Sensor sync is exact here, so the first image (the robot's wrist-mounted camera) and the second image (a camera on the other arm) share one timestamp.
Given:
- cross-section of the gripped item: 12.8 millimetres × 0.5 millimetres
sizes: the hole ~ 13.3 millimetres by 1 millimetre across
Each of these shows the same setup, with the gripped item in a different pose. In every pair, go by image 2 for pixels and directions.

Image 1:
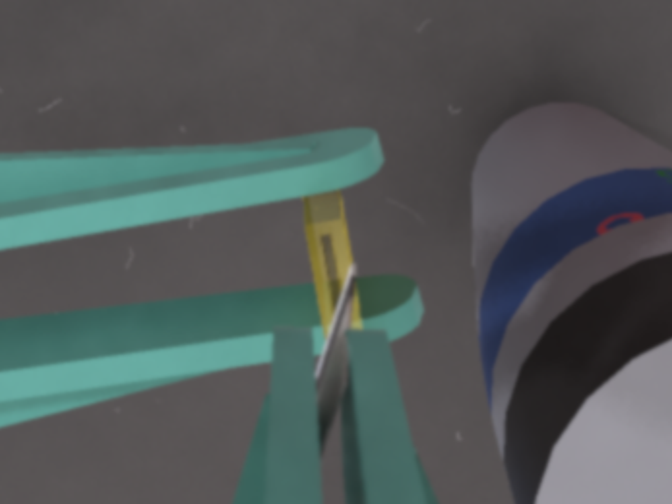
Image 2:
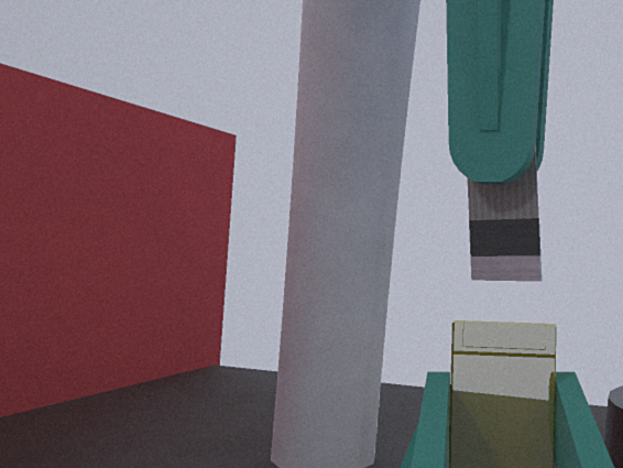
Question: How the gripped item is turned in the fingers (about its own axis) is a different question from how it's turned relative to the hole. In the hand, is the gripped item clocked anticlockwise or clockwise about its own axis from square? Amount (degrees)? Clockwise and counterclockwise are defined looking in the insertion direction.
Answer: 15 degrees clockwise
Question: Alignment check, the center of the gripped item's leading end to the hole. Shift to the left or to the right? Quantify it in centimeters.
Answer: 0.01 cm left
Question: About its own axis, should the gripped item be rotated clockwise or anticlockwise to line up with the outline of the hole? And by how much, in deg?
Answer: 27 degrees anticlockwise
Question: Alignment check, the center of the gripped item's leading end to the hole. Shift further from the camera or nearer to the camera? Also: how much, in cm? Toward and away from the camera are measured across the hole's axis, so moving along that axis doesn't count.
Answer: 0.01 cm further
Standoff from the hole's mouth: 0.69 cm

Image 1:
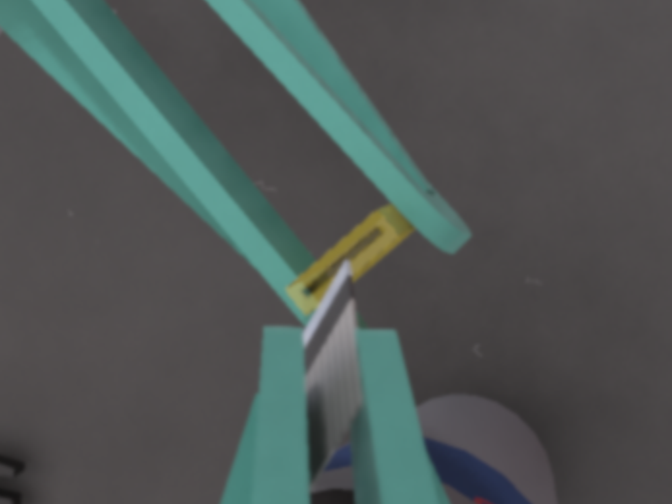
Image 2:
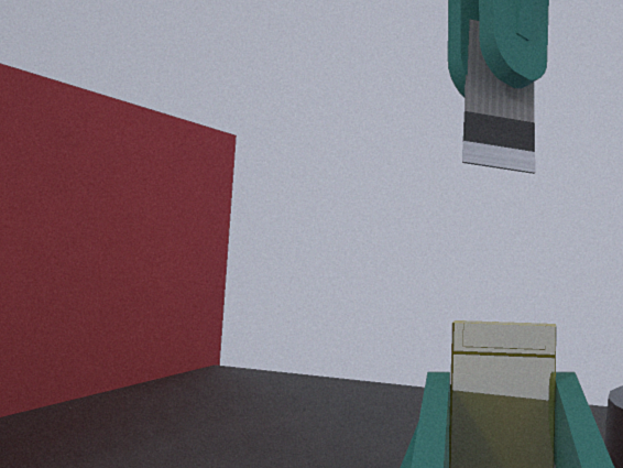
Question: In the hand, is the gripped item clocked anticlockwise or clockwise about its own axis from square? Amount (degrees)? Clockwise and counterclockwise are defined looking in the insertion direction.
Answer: 27 degrees clockwise
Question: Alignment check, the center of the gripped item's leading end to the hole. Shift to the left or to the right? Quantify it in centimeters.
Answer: 0.15 cm right
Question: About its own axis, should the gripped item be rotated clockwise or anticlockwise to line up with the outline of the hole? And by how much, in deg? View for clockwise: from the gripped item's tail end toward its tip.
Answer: 19 degrees clockwise
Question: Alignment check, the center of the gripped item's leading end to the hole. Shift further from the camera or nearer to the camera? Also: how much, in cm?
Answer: 0.36 cm nearer
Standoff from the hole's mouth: 2.58 cm

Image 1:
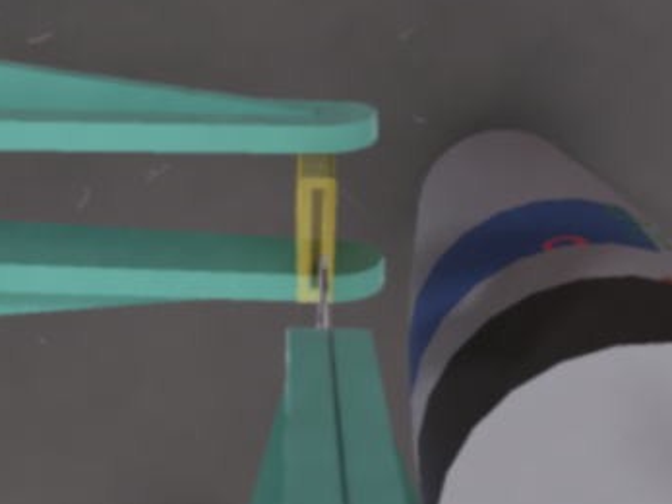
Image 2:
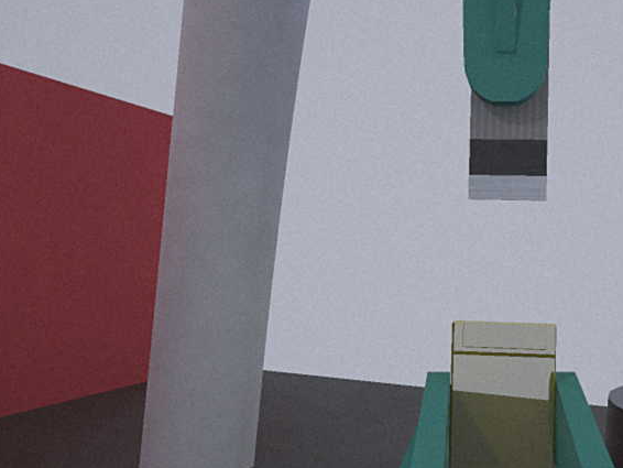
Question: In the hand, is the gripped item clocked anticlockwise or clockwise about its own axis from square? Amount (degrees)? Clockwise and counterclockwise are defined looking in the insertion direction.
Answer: 0 degrees
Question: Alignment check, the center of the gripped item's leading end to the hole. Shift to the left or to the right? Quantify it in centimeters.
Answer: 0.00 cm
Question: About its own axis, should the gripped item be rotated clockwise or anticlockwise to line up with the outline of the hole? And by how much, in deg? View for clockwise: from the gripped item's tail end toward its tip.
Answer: 0 degrees
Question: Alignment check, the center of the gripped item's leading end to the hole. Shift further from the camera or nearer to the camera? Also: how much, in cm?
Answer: 0.00 cm
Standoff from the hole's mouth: 2.00 cm

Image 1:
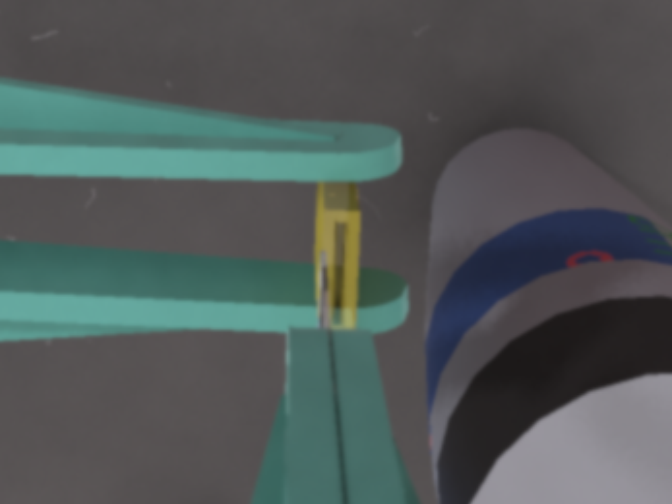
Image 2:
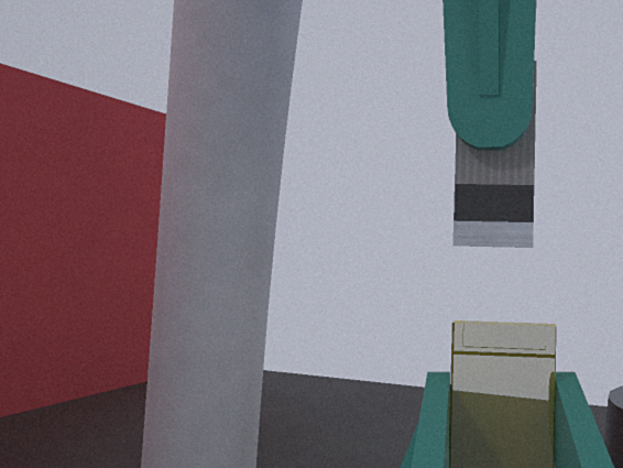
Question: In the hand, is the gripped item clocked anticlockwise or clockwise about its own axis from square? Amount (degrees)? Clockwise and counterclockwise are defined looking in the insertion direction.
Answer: 0 degrees
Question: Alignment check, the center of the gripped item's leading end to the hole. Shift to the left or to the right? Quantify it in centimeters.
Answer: 0.21 cm right
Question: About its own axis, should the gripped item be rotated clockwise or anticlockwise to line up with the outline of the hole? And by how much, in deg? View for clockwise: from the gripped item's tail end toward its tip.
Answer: 0 degrees
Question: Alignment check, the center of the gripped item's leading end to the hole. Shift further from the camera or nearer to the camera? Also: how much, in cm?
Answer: 0.25 cm further
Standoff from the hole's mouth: 1.23 cm

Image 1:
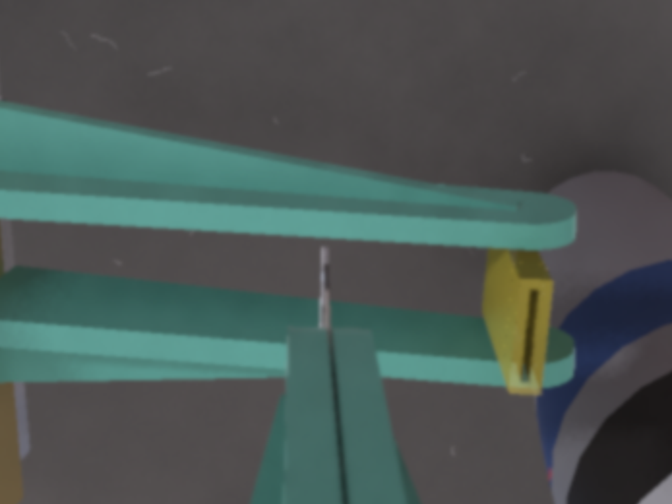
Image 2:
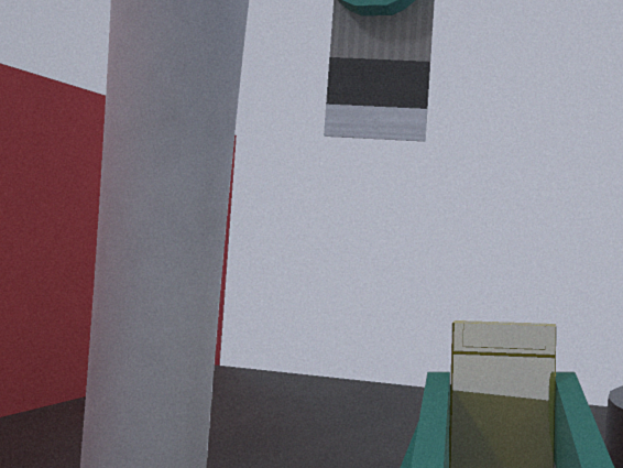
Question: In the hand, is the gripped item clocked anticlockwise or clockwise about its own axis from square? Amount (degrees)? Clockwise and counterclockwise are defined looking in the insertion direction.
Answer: 0 degrees
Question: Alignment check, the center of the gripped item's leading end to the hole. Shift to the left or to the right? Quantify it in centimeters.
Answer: 1.90 cm right
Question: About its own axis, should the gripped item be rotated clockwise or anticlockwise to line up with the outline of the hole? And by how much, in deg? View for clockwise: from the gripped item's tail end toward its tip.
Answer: 1 degree clockwise
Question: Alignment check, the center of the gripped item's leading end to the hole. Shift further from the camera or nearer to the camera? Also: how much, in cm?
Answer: 2.71 cm further
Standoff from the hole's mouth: 2.51 cm

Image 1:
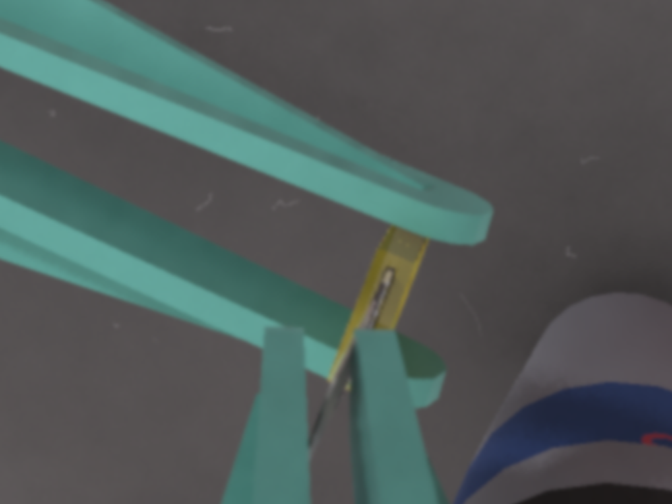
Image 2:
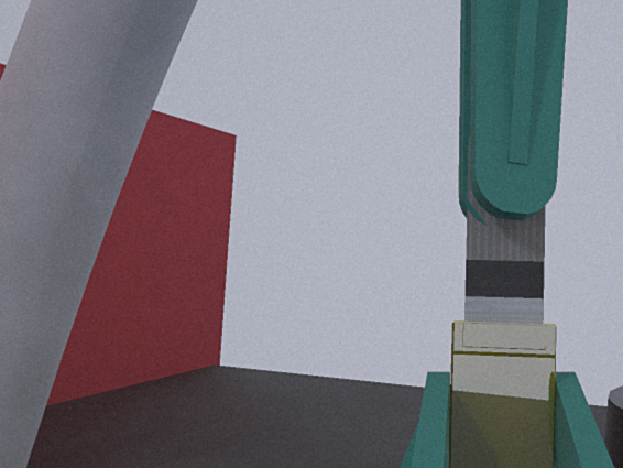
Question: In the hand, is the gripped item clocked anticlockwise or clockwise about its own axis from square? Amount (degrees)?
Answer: 18 degrees clockwise
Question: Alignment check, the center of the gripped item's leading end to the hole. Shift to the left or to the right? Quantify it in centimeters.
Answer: 0.01 cm right
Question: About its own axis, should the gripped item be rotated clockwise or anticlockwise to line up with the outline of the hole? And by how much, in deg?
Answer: 0 degrees
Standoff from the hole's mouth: 0.02 cm
